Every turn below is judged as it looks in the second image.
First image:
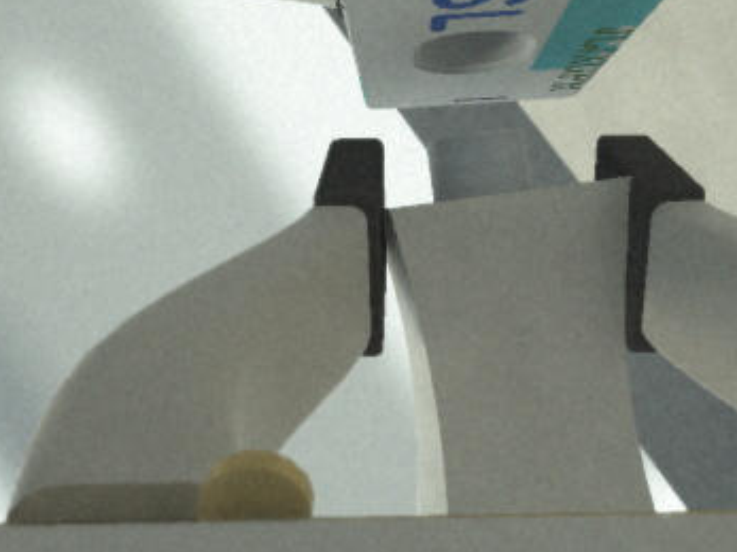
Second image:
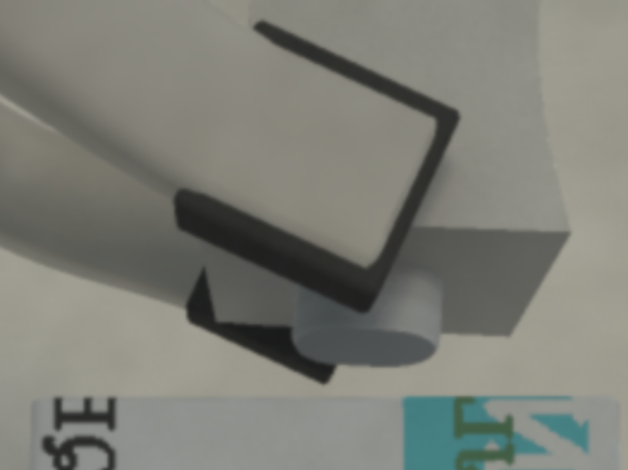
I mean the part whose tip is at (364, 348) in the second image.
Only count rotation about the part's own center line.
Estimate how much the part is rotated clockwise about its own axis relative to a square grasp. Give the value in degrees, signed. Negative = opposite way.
-6
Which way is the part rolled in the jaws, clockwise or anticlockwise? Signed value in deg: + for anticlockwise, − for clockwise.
6
